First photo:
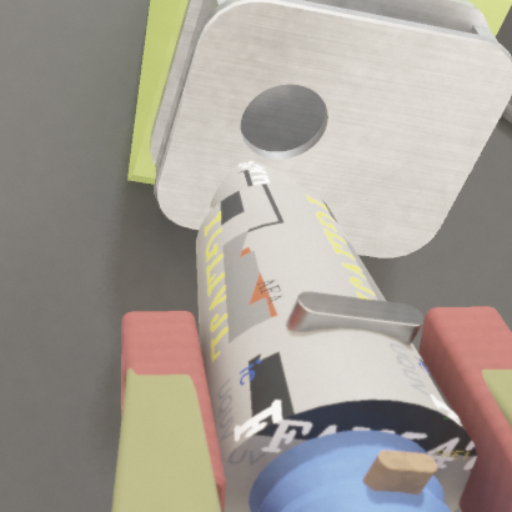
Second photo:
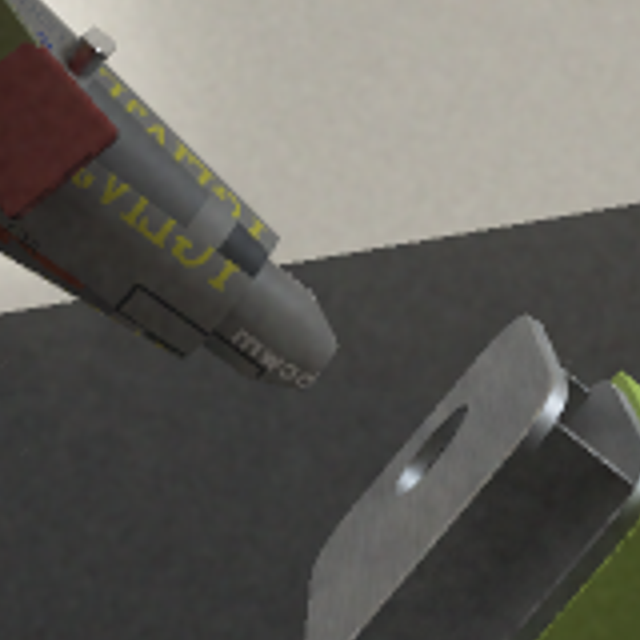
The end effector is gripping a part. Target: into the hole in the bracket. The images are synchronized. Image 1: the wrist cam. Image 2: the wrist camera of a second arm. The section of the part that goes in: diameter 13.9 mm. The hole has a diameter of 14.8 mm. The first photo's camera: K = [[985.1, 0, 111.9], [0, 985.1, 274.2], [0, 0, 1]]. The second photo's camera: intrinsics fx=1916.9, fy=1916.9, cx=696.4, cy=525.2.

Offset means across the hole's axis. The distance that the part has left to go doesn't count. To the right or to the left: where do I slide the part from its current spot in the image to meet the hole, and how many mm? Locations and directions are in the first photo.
To the right, 8.0 mm

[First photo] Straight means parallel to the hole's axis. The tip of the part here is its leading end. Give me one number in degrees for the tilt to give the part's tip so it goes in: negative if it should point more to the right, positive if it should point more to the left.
-2°

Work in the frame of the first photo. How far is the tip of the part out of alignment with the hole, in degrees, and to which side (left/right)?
2 degrees, left

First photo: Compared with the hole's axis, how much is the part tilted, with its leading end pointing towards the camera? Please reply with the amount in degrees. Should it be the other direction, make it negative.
+1

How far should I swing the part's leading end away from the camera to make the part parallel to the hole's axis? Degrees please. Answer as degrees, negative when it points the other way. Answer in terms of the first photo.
+1
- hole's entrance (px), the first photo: [284, 122]
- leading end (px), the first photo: [248, 182]
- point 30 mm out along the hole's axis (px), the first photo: [316, 233]
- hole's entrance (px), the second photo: [431, 450]
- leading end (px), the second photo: [319, 366]
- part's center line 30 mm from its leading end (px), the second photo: [127, 218]
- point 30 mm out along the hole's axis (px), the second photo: [241, 303]
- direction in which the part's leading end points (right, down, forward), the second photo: [0.73, 0.59, 0.35]
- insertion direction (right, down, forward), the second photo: [0.74, 0.60, 0.31]
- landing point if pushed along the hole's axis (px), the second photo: [420, 445]
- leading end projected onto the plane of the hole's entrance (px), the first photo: [234, 124]

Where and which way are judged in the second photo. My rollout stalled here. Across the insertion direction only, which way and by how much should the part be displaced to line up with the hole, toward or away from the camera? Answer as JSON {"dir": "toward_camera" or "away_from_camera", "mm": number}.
{"dir": "toward_camera", "mm": 8.3}
